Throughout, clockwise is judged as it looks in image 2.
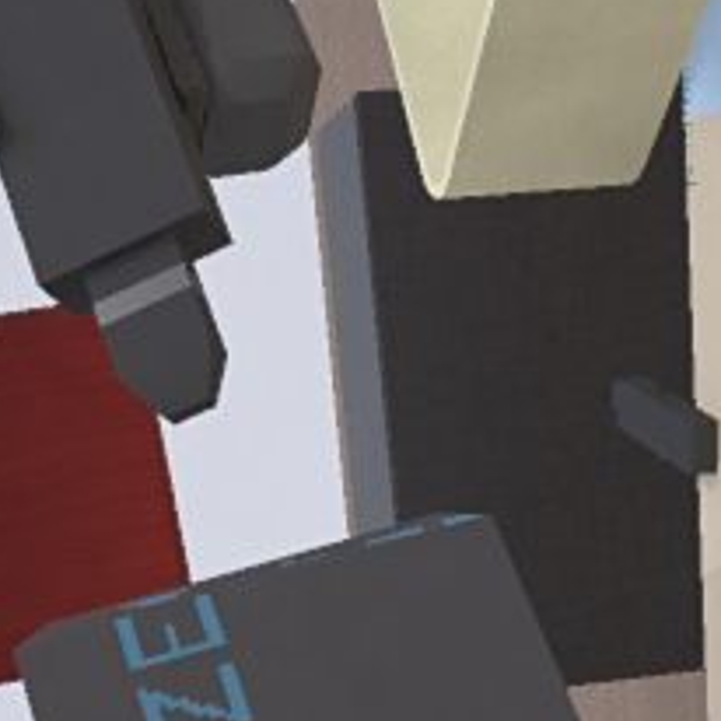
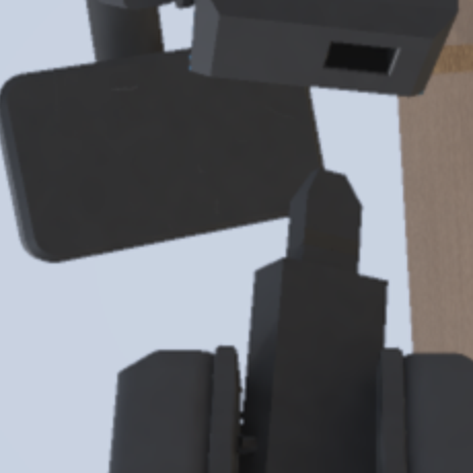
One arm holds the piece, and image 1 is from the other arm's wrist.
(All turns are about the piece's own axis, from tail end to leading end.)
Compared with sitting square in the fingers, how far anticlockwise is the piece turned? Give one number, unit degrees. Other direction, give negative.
-29
